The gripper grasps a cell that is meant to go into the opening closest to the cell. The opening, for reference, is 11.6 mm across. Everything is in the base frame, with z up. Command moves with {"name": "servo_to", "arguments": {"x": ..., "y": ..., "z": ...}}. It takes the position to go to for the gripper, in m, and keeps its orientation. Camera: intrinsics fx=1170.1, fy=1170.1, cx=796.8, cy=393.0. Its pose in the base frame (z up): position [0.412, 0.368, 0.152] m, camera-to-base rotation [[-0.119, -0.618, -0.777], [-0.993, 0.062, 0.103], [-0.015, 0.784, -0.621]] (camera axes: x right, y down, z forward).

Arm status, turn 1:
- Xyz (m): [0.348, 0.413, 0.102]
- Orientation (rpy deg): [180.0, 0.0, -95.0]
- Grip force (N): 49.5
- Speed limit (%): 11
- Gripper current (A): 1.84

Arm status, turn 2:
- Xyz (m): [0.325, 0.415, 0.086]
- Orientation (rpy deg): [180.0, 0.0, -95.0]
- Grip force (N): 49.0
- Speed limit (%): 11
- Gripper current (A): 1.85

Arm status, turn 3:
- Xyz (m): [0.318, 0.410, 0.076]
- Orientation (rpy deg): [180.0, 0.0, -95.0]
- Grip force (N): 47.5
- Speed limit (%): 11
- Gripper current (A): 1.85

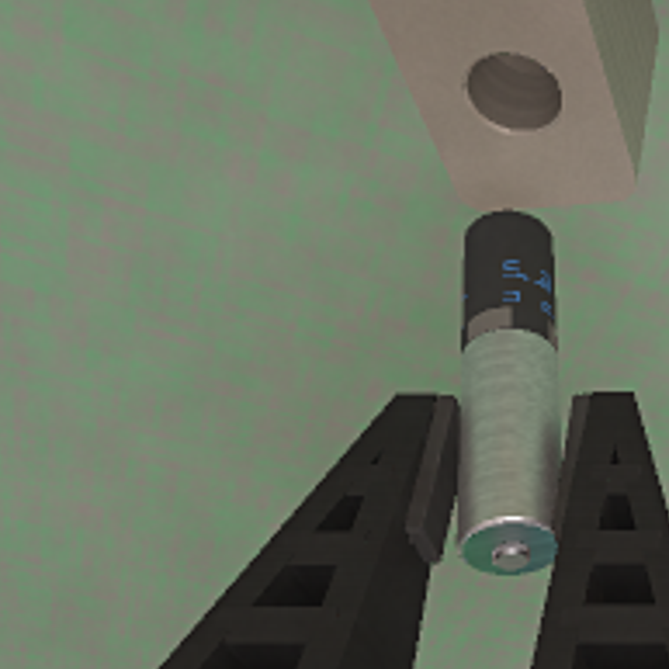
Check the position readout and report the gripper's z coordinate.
0.076
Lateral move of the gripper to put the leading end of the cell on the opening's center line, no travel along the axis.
{"name": "servo_to", "arguments": {"x": 0.327, "y": 0.409, "z": 0.076}}
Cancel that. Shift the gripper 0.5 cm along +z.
{"name": "servo_to", "arguments": {"x": 0.318, "y": 0.410, "z": 0.081}}
